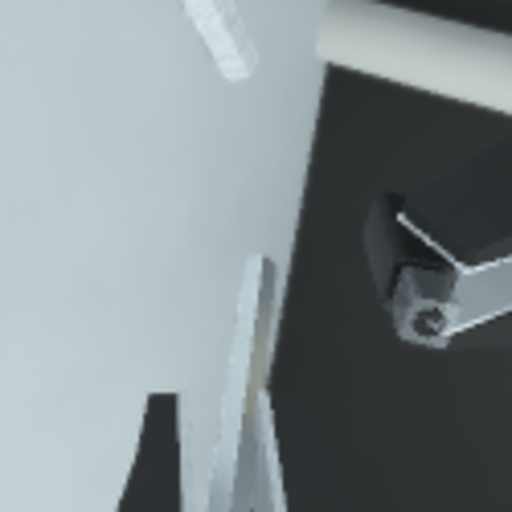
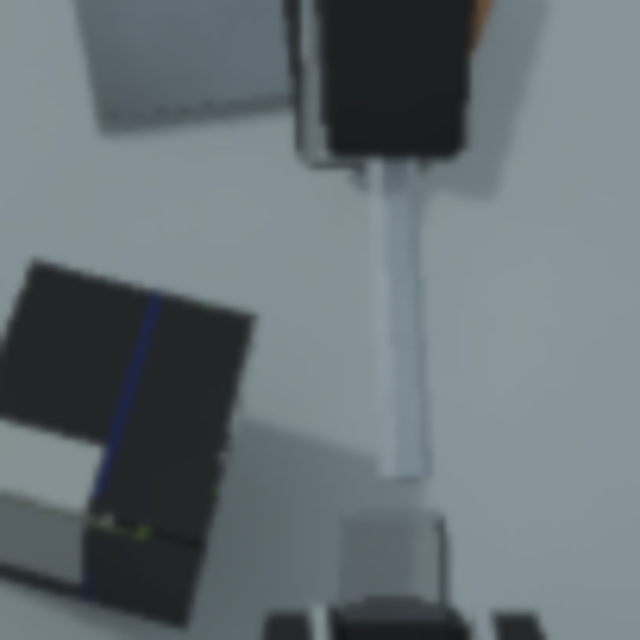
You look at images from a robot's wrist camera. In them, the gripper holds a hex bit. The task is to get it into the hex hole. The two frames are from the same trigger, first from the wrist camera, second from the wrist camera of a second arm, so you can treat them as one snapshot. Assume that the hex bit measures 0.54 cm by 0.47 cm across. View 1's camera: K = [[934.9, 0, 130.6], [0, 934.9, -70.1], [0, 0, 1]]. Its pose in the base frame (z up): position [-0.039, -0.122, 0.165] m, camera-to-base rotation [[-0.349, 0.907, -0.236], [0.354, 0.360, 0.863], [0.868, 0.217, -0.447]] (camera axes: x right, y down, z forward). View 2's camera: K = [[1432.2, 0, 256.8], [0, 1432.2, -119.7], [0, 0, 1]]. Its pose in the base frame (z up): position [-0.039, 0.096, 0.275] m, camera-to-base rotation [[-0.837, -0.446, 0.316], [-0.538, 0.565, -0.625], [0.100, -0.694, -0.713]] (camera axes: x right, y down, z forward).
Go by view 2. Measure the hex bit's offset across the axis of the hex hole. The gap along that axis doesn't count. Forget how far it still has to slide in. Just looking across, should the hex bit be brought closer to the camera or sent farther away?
closer
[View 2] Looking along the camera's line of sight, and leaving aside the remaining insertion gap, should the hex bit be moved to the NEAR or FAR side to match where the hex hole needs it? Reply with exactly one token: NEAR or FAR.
NEAR
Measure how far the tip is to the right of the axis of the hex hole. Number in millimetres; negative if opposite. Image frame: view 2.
1.5
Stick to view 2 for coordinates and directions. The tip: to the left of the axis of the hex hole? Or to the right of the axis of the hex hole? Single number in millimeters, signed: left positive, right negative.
-1.5
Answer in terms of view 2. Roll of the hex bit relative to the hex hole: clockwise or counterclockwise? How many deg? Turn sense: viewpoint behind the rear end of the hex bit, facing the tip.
Hard to tell from this view: somewhere between 10° clockwise and 19° counterclockwise. A closer look or another angle would help.
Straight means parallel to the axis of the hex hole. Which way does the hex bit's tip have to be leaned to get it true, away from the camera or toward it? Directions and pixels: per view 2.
Away
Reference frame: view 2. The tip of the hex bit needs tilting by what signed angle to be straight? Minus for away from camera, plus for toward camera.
-8°
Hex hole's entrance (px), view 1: (429, 322)
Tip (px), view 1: (260, 266)
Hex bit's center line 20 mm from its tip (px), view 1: (248, 356)
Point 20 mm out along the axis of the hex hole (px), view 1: (462, 424)
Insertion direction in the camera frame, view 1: [0.08, -0.30, 0.95]
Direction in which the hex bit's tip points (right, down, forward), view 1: [0.21, -0.27, 0.94]
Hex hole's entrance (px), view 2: (390, 512)
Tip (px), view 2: (406, 481)
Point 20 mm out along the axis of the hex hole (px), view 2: (384, 265)
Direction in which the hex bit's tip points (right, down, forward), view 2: [0.00, 0.89, -0.45]
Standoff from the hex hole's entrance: 0.6 mm
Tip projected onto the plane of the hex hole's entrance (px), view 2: (406, 488)
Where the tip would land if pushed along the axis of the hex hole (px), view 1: (260, 264)
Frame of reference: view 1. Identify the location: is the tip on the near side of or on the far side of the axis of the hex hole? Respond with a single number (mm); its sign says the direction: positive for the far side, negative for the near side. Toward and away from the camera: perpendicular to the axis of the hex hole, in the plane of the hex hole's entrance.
-15.4
